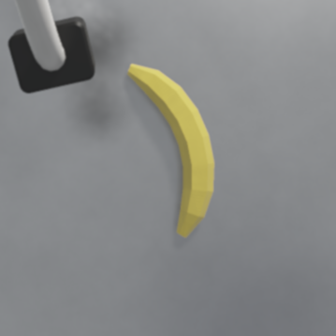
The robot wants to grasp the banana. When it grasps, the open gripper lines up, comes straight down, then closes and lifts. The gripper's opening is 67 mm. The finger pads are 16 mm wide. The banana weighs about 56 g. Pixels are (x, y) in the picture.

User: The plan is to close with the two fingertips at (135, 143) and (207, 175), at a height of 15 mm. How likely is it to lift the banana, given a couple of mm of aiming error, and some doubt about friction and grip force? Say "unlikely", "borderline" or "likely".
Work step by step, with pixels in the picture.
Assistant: Way in: a finger hits the banana at (207, 178).
Answer: unlikely
